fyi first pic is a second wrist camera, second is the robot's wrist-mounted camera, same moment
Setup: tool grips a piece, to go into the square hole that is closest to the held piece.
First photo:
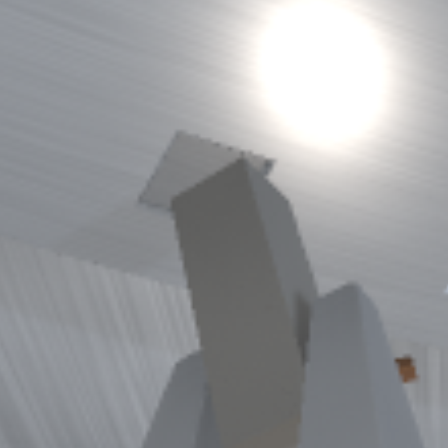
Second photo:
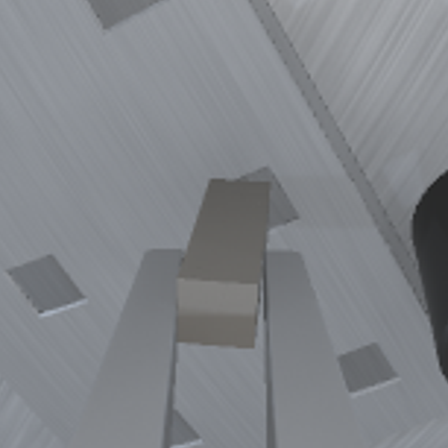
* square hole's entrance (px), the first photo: (204, 185)
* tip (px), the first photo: (230, 200)
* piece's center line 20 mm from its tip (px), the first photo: (257, 304)
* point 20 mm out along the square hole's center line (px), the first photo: (216, 278)
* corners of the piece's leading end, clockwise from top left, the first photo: (169, 199), (243, 156), (289, 200), (218, 241)
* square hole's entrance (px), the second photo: (253, 207)
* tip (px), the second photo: (239, 207)
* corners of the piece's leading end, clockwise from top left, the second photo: (209, 178), (271, 182), (267, 235), (208, 231)
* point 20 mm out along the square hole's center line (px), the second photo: (247, 260)
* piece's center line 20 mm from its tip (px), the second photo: (230, 250)
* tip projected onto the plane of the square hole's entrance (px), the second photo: (240, 198)
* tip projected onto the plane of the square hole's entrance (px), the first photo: (228, 184)

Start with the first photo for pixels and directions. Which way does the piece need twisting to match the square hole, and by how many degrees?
Counterclockwise, 30°

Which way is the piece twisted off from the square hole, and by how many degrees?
Clockwise, 30°

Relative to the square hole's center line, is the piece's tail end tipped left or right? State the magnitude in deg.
4° right

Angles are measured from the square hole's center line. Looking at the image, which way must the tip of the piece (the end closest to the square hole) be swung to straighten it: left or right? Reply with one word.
right

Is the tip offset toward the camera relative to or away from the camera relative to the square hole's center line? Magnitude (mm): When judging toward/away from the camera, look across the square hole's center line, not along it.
0.5 mm away

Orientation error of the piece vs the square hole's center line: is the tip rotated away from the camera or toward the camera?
toward

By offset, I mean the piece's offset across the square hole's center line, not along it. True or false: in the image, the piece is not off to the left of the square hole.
True

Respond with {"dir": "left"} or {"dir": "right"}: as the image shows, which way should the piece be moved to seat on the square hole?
{"dir": "left"}
